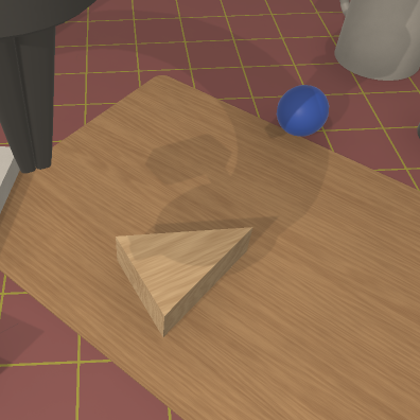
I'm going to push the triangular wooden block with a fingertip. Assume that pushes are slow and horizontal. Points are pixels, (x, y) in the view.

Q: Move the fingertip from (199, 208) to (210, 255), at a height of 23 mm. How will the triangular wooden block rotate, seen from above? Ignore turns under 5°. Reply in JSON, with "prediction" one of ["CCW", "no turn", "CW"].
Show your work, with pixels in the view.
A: In the view, it goes mostly down.
The center of mass is at (177, 269). Projected to the push's height, it's at (178, 262).
The push's line passes right of the center of mass.
Pushing down, right of the center of mass, turns it clockwise.
Answer: {"prediction": "CW"}
